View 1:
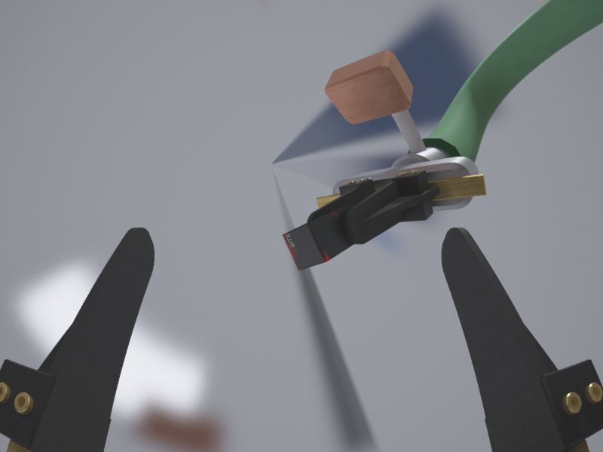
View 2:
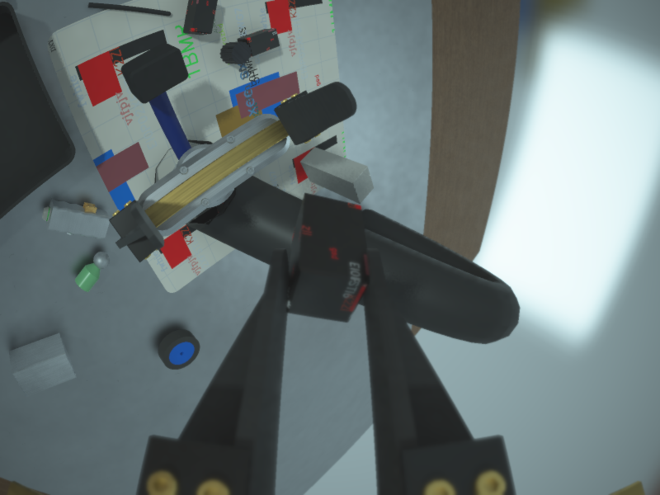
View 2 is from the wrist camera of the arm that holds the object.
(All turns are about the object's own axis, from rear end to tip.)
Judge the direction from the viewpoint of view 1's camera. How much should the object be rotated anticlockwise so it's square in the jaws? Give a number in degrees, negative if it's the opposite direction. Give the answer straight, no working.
-15
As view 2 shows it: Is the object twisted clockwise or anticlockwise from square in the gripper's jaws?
Clockwise
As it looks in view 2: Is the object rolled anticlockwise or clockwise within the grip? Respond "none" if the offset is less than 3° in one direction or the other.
Clockwise
